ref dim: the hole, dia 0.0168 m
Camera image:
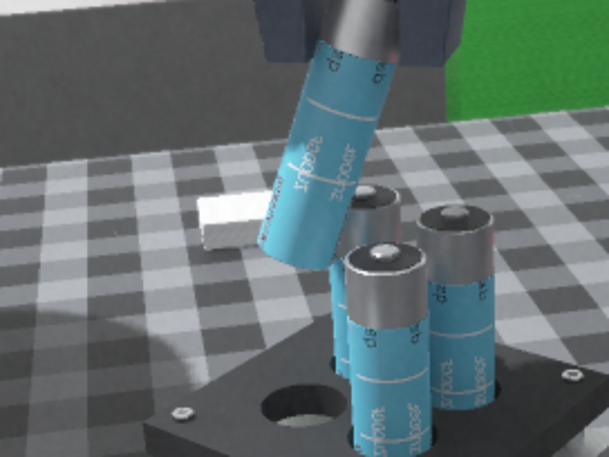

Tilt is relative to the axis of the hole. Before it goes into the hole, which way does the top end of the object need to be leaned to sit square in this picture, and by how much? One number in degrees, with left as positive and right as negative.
20°
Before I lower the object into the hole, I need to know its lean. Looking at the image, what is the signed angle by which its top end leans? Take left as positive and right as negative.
-20°
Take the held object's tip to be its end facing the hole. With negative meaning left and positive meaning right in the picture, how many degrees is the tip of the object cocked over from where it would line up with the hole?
-20°
